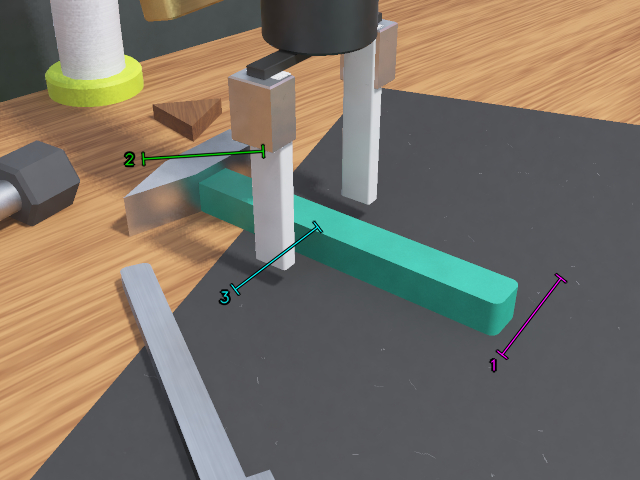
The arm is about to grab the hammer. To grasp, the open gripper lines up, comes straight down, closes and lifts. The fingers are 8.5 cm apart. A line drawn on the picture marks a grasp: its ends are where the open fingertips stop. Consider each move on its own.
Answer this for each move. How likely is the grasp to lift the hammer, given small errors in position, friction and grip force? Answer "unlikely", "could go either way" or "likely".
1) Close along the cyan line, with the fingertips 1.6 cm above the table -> unlikely
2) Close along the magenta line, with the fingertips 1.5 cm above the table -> unlikely
